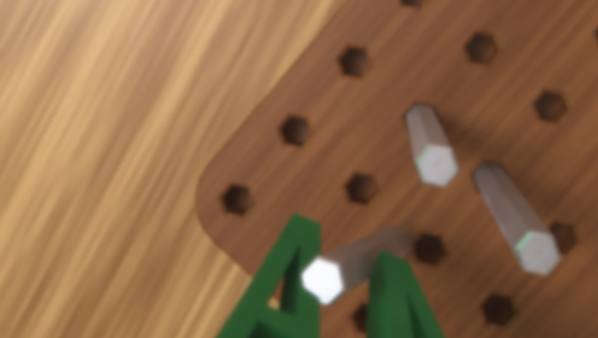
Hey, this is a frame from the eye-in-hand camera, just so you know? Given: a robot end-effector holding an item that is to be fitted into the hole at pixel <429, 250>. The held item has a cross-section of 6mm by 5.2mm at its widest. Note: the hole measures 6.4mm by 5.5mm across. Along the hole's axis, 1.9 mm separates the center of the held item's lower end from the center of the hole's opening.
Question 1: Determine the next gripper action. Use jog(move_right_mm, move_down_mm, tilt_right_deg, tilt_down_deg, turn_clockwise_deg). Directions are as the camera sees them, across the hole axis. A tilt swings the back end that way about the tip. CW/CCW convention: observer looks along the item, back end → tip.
jog(5.9, 2.2, 10, 9, -5)
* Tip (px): (398, 240)
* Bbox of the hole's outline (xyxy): [413, 234, 445, 265]
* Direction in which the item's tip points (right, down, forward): [0.28, 0.22, 0.93]
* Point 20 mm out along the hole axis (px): (435, 283)
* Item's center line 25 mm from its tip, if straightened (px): (400, 281)
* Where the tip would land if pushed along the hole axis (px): (398, 237)
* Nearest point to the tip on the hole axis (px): (429, 253)
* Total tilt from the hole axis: 14°
